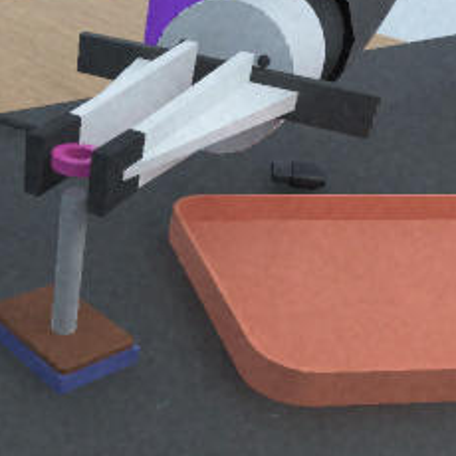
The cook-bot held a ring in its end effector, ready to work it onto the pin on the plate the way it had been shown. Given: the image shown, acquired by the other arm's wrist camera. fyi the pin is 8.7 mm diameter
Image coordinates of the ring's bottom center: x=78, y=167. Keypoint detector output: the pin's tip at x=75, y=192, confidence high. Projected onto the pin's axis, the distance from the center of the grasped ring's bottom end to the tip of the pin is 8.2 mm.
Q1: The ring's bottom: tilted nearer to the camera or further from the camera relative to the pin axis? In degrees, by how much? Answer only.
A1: 0°

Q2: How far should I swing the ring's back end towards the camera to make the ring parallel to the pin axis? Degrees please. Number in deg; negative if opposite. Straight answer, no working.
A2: 0

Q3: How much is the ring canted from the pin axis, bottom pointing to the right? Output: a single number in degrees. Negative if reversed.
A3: 0

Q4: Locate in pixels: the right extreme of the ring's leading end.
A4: x=104, y=169

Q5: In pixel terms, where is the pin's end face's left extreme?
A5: x=64, y=191

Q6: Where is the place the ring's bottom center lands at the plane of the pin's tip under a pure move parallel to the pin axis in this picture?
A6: x=75, y=192

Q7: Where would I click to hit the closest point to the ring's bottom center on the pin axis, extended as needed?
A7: x=78, y=167

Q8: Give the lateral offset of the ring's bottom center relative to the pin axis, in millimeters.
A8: 0
